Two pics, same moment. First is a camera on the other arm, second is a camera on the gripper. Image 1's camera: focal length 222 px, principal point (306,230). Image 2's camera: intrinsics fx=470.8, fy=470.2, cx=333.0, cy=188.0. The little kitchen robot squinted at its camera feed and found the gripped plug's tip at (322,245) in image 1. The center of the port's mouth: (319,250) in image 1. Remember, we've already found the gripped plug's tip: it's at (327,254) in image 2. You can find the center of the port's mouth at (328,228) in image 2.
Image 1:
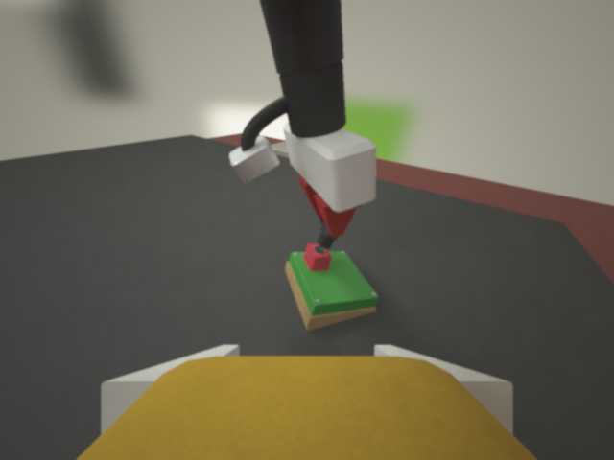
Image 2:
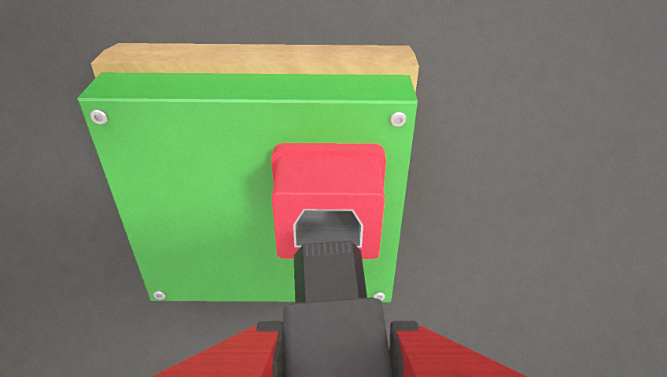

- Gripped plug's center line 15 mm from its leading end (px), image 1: (327,236)
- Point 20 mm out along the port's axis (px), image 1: (323,238)
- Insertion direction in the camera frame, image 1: [-0.23, 0.85, 0.48]
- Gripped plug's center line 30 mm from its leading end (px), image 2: (336,359)
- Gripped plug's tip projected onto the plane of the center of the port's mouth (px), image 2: (327,233)
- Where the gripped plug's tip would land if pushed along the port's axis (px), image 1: (320,250)

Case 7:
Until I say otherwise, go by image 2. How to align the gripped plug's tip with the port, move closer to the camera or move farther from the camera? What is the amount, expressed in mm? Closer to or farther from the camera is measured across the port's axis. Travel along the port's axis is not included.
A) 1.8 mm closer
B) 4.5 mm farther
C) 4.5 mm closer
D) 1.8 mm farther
A

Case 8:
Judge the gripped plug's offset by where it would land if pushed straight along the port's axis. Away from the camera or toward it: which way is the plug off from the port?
away

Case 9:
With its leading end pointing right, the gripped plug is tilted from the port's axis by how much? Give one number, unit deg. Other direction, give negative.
-5

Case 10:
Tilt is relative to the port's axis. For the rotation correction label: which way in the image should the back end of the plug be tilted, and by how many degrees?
Left, 5°

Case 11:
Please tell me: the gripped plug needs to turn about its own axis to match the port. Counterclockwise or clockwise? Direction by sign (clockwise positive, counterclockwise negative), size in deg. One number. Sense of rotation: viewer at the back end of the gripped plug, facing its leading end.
1

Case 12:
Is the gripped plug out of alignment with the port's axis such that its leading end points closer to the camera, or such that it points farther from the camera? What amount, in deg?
Closer, 15°

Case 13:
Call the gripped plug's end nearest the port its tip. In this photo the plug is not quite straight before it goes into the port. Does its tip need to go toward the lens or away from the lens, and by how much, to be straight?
Away from the lens, 15°

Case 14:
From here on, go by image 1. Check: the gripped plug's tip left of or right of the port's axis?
Right

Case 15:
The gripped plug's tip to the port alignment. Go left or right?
Left
